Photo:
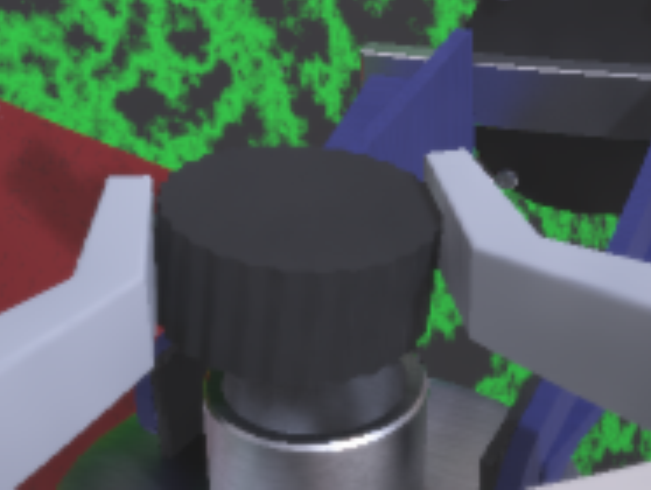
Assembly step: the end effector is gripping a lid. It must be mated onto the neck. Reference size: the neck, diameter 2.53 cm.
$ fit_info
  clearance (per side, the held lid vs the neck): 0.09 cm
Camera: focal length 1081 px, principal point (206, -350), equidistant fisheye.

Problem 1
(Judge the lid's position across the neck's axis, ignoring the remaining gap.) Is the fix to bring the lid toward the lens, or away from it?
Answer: Toward the lens, 5.4 mm.
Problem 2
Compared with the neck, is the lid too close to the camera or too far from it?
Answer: Too far
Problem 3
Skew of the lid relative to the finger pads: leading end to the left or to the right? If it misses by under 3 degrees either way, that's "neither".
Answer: Left
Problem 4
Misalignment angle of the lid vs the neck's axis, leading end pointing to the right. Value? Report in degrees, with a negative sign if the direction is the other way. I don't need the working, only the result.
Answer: -6
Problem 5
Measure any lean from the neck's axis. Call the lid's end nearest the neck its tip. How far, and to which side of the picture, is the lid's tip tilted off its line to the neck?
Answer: 6° to the left
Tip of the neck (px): (315, 379)
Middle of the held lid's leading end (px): (290, 307)
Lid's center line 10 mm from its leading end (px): (297, 234)
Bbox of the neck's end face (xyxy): [206, 323, 423, 444]
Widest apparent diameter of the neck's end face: 217 px
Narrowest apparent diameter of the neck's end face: 120 px
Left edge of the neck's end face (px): (206, 382)
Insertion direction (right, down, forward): [0.06, 1.00, -0.04]
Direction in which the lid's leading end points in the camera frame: [-0.06, 1.00, -0.03]
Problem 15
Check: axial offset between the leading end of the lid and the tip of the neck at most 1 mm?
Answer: No
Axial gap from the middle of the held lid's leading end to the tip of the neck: 7.1 mm
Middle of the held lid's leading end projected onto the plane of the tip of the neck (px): (292, 354)
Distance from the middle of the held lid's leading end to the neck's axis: 6.0 mm
